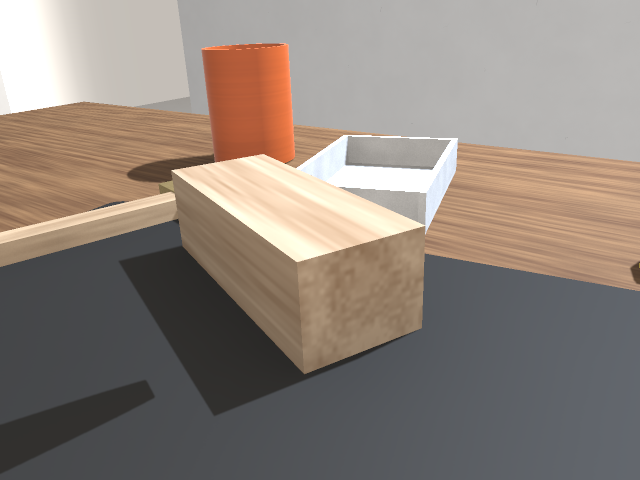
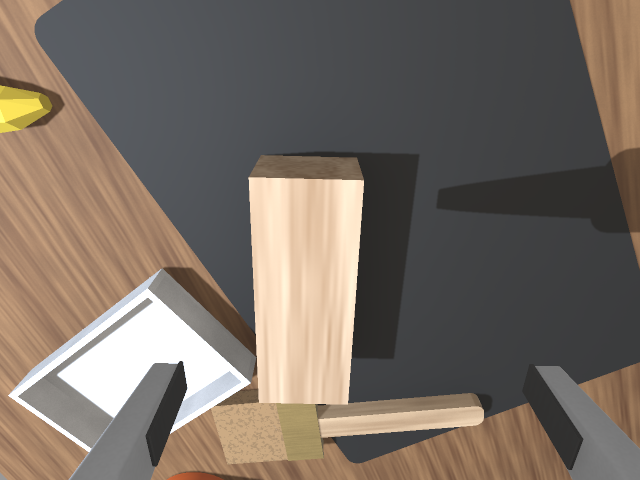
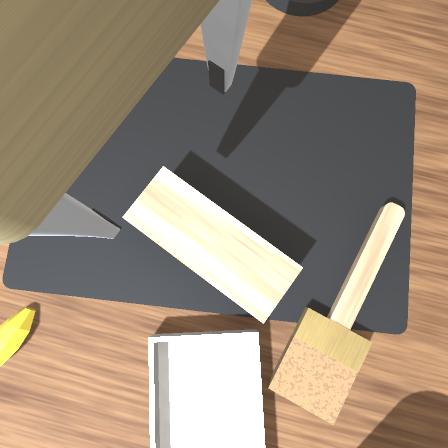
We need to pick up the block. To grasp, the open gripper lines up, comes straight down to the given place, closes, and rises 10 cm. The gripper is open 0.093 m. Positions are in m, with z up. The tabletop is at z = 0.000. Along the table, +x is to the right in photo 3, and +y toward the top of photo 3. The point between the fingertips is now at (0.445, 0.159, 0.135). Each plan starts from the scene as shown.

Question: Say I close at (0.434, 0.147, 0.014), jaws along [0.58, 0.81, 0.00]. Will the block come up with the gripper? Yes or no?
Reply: Yes

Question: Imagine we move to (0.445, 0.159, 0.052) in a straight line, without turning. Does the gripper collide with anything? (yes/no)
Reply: no

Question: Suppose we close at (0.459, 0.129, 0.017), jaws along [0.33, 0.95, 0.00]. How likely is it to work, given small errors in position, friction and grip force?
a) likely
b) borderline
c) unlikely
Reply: a

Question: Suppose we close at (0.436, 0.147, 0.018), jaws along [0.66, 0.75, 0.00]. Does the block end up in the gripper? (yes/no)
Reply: yes

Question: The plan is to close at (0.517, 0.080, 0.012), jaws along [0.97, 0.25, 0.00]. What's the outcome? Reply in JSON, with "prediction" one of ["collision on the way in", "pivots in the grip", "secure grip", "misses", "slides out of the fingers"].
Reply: {"prediction": "slides out of the fingers"}

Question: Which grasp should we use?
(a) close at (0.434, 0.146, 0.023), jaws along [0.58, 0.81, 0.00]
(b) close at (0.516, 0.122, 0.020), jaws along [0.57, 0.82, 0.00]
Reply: (a)

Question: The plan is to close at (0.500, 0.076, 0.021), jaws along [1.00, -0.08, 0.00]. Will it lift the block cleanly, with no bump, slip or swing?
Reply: No

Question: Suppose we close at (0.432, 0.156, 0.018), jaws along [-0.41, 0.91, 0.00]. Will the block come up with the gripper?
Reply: No
